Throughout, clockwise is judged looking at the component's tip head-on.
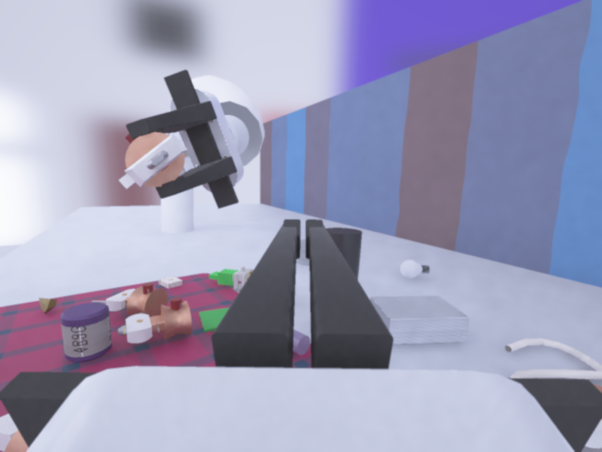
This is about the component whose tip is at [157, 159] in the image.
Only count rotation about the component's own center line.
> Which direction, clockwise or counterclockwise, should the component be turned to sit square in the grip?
clockwise
